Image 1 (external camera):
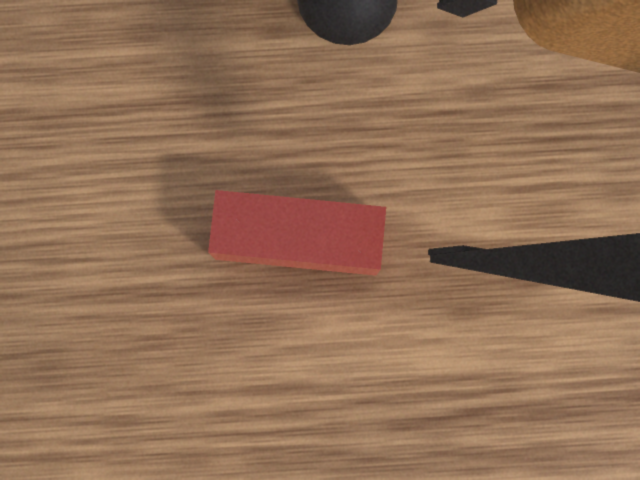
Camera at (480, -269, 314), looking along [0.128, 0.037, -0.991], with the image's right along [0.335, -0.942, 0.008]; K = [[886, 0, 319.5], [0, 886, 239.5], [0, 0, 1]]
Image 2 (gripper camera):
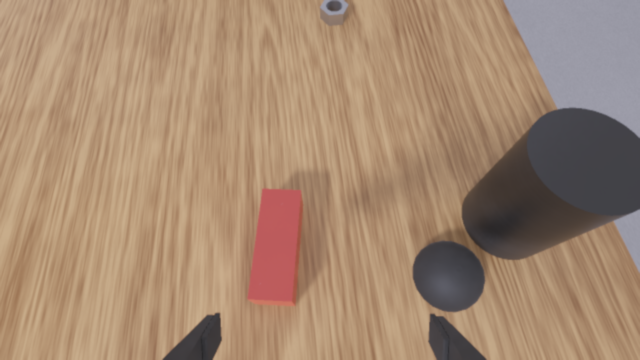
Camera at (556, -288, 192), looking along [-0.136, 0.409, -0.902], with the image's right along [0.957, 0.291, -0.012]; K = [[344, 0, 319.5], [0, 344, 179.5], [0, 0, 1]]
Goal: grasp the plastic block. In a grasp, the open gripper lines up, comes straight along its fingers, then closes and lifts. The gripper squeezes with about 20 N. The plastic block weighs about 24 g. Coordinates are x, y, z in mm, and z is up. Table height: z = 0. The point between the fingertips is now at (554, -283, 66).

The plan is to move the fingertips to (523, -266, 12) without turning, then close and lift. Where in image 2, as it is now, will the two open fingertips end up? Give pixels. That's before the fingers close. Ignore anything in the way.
(207, 277) and (344, 278)

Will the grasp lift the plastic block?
Yes

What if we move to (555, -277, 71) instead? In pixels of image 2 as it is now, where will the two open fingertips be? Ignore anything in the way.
(227, 306) and (438, 307)

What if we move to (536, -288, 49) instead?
(185, 326) and (366, 327)
